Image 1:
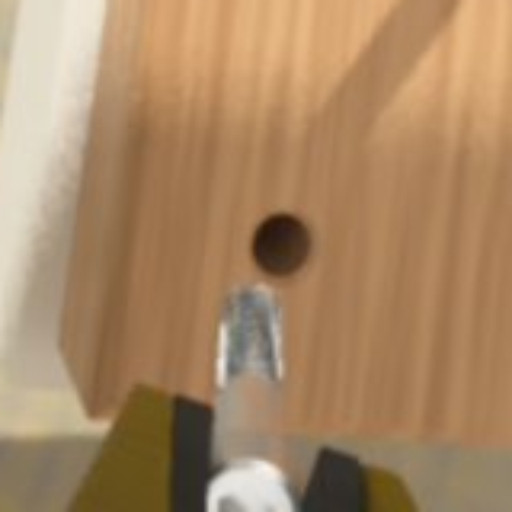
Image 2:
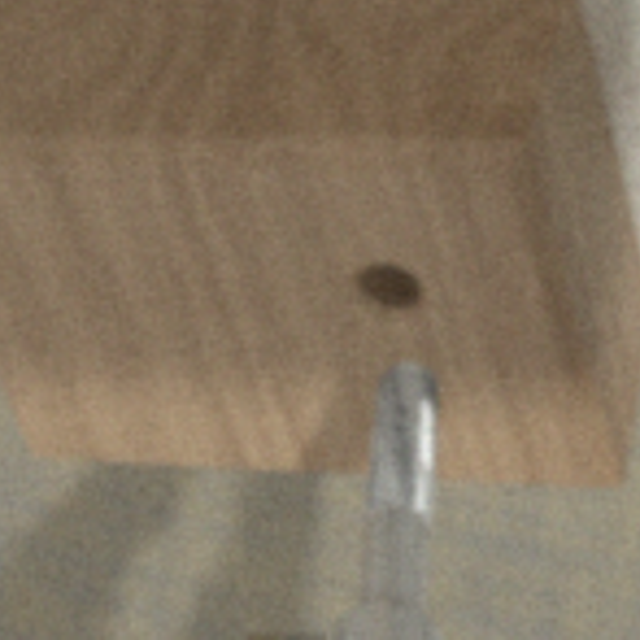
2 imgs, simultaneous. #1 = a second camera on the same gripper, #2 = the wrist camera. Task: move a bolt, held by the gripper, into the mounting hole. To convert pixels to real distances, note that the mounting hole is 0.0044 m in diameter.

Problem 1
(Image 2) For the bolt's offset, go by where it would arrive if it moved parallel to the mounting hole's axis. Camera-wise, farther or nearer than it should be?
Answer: Nearer

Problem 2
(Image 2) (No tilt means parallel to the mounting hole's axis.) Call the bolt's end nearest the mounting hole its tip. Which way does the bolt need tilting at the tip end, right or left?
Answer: Right

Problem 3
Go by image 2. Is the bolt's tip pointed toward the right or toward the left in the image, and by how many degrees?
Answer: Toward the left, 7°

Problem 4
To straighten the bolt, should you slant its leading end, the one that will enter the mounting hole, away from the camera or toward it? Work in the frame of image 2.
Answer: toward

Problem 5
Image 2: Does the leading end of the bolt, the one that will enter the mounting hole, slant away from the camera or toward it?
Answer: away

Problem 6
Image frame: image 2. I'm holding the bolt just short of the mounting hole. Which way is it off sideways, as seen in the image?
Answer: Right.

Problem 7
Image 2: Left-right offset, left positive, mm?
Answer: -3 mm
